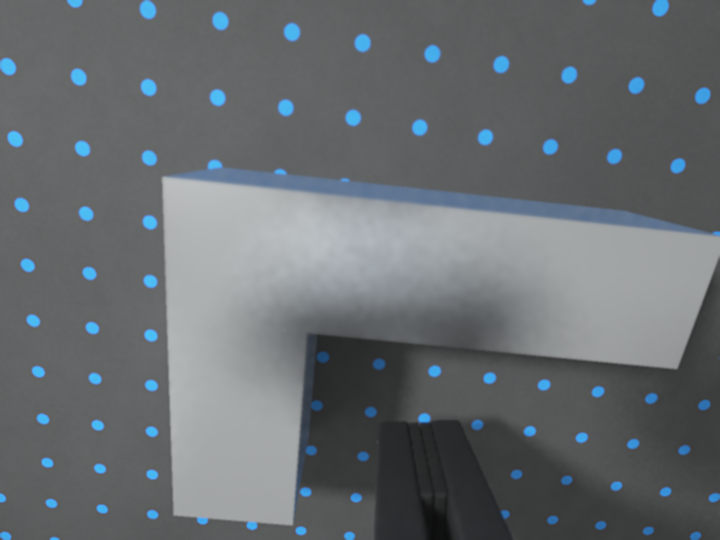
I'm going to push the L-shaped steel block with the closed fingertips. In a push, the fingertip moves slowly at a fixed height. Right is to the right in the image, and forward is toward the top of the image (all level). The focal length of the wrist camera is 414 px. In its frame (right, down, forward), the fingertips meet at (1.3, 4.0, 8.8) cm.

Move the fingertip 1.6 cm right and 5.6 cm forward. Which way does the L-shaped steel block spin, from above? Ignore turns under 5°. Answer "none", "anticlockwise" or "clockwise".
anticlockwise

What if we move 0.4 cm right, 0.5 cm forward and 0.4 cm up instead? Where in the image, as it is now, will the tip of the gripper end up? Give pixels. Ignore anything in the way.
(442, 451)
